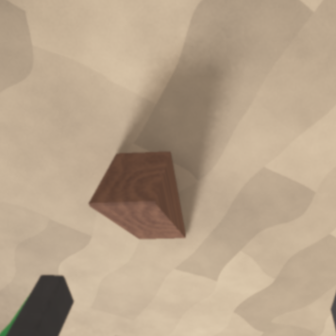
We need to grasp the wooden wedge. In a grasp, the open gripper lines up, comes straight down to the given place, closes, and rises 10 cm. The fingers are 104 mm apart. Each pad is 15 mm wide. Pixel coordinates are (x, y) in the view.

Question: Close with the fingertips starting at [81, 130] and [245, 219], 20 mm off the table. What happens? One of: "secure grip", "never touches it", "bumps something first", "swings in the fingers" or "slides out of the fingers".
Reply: slides out of the fingers
